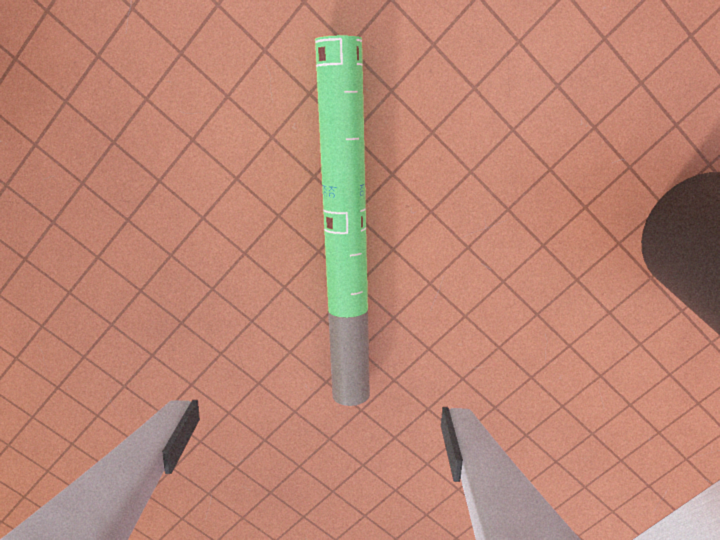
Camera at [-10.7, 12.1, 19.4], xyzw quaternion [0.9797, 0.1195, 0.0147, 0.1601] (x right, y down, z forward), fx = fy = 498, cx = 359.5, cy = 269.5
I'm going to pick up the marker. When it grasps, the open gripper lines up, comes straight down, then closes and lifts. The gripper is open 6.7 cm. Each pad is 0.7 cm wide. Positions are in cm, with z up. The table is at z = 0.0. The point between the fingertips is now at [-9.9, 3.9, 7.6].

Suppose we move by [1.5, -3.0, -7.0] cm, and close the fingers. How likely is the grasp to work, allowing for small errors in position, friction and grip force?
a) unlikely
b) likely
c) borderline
b
